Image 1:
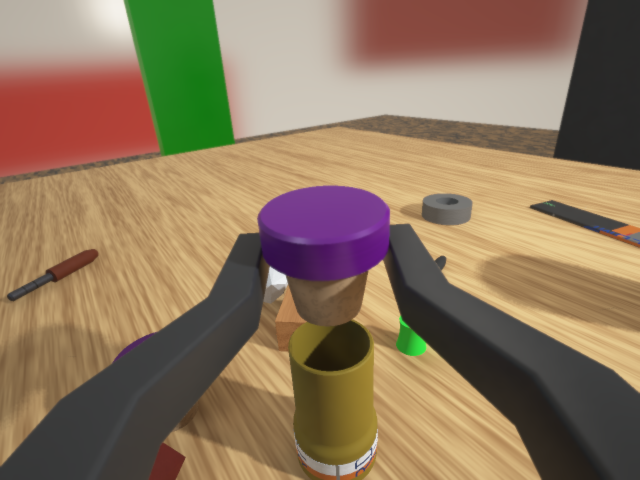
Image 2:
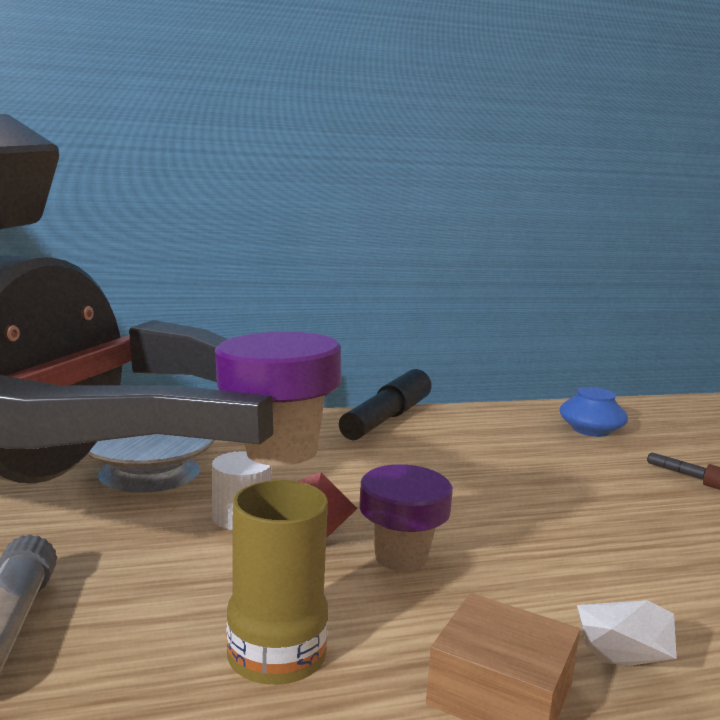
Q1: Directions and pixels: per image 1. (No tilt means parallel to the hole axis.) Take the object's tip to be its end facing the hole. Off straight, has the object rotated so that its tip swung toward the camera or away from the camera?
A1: Away from the camera
